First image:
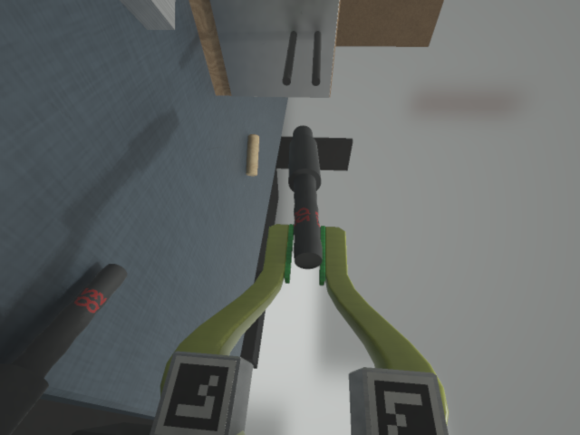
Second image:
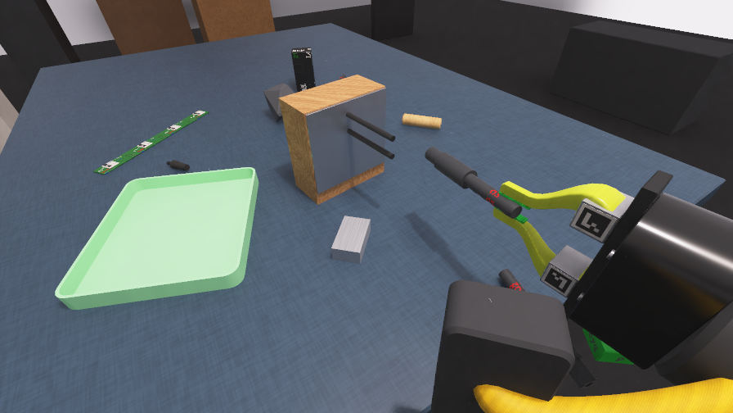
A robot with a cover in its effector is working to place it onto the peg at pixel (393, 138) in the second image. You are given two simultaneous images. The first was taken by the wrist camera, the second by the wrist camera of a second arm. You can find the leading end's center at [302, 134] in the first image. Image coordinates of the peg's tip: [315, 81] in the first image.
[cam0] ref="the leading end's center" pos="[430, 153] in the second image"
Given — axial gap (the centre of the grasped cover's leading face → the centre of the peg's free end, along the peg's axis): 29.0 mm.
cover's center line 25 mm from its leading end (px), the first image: [303, 157]
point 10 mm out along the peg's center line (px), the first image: [315, 91]
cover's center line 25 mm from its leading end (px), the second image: [450, 166]
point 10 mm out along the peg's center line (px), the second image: [401, 143]
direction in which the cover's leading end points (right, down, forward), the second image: [-0.45, -0.53, 0.72]
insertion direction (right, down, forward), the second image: [-0.63, -0.49, 0.59]
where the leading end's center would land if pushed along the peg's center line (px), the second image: [405, 139]
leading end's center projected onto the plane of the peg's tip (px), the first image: [304, 104]
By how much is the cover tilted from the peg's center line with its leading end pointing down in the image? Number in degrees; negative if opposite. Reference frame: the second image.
-5
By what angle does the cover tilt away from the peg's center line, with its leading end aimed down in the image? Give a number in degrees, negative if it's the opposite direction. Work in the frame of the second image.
-5
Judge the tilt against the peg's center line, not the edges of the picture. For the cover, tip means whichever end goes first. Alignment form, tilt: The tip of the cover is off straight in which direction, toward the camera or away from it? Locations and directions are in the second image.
The tip is off straight by 12° away from the camera.
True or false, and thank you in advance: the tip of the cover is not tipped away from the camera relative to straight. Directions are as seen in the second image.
False
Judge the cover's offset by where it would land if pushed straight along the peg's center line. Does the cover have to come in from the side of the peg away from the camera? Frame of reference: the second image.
Yes
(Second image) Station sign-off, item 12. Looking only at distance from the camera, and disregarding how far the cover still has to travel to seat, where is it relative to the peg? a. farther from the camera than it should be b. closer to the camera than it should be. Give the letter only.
a
